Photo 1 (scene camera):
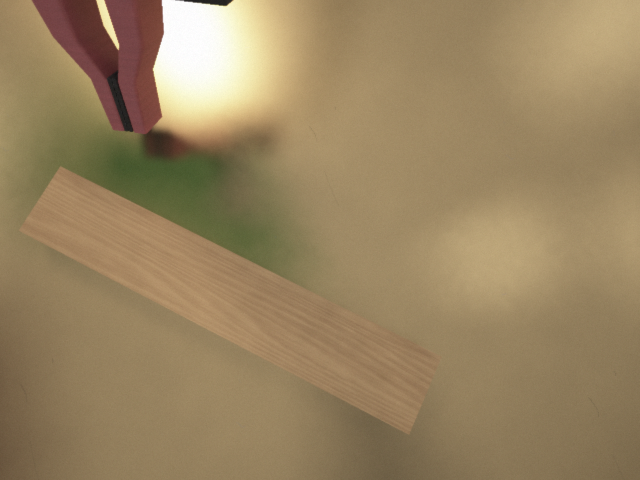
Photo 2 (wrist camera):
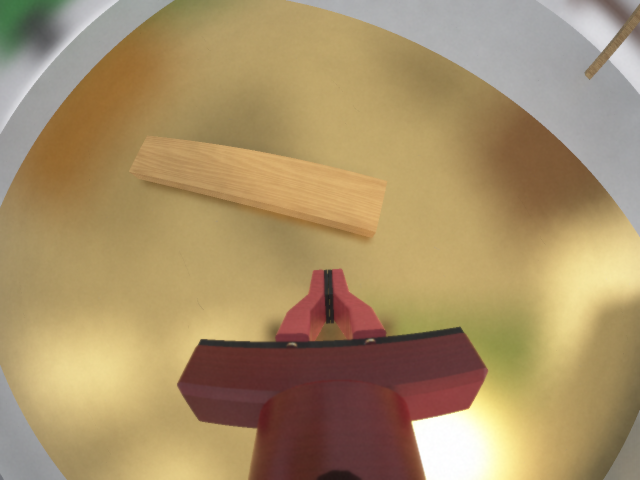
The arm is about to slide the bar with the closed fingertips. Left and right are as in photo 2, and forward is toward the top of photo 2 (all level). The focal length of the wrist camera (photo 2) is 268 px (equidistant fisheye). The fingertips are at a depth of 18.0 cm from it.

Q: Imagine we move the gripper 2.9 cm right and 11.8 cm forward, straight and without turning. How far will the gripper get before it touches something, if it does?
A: About 3.4 cm

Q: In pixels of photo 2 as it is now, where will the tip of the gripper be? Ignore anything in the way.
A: (362, 135)

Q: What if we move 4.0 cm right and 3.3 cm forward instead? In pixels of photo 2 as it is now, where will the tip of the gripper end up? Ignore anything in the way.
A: (384, 235)

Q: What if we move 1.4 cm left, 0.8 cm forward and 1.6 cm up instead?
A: (305, 268)
